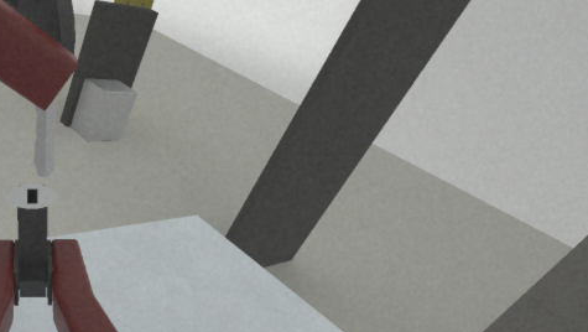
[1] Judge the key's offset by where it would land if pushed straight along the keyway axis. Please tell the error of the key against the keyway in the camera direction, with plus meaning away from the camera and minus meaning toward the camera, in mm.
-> -4 mm
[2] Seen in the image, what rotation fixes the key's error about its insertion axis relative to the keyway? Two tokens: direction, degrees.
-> clockwise 23
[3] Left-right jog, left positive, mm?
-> 3 mm
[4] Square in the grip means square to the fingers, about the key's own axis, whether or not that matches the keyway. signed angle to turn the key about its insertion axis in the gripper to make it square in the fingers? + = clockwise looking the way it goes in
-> +23°
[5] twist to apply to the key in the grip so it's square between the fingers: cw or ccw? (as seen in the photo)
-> cw
